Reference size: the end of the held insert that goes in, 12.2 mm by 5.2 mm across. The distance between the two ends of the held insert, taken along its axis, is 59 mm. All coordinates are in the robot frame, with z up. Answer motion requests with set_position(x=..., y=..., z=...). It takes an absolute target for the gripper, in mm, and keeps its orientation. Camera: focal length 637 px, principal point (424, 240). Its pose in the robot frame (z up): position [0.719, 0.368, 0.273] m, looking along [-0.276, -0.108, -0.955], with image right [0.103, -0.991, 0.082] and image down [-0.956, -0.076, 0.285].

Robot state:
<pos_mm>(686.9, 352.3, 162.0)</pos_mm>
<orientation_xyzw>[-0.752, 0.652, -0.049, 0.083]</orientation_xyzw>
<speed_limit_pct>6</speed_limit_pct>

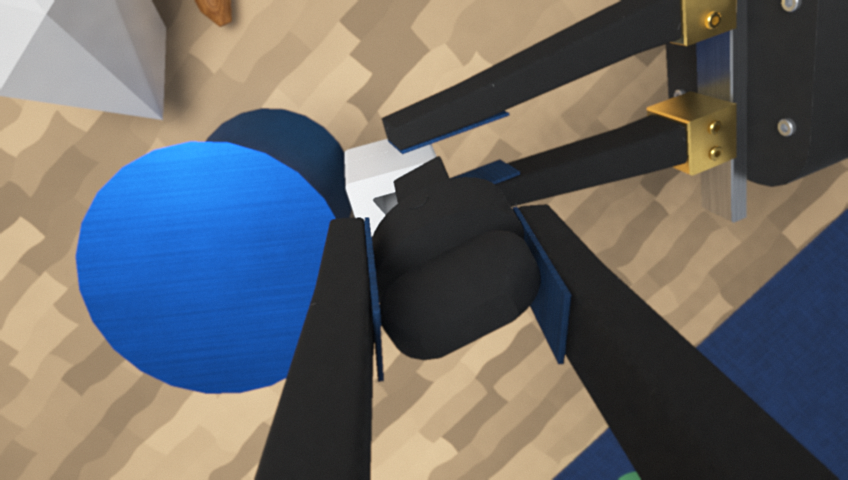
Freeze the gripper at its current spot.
set_position(x=686.9, y=352.3, z=162.0)
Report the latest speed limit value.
6%
